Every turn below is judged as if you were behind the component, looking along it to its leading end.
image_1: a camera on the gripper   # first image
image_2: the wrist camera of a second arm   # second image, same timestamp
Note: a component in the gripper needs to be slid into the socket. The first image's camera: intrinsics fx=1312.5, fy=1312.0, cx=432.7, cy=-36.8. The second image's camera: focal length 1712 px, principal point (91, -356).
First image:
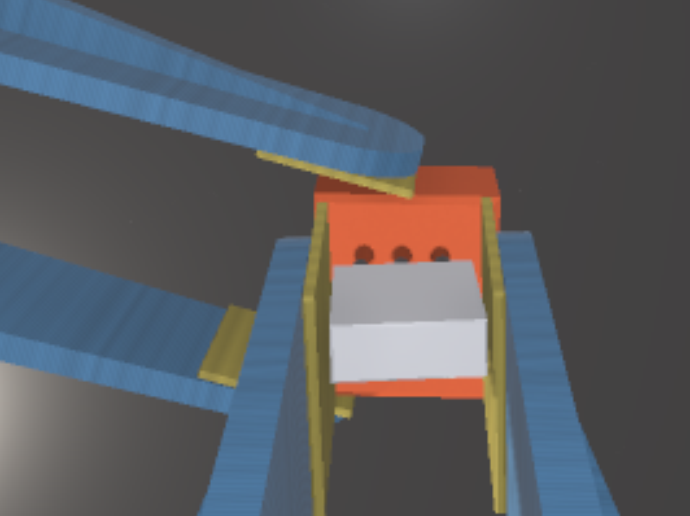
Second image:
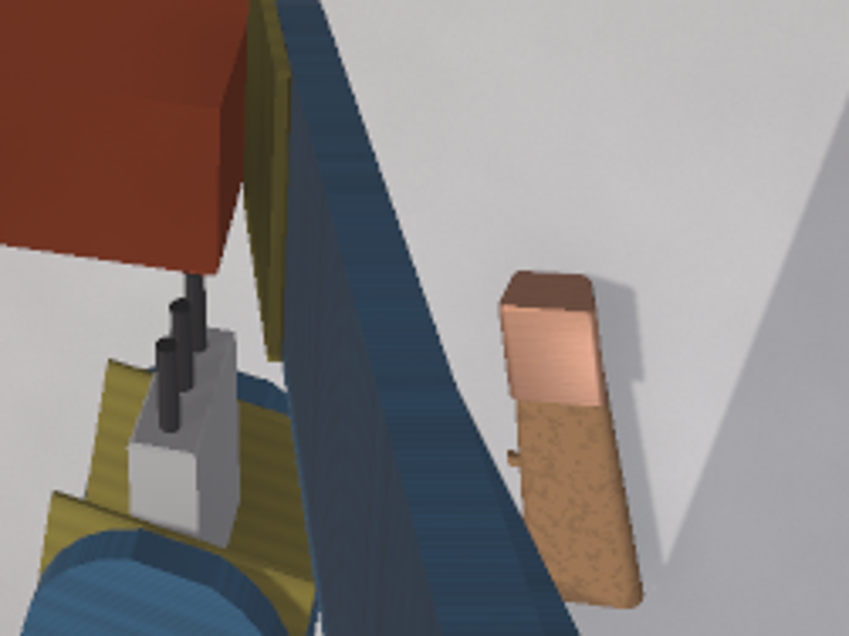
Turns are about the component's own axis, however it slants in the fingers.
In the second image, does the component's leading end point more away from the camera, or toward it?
Toward
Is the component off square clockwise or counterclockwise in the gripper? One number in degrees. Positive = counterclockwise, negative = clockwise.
0
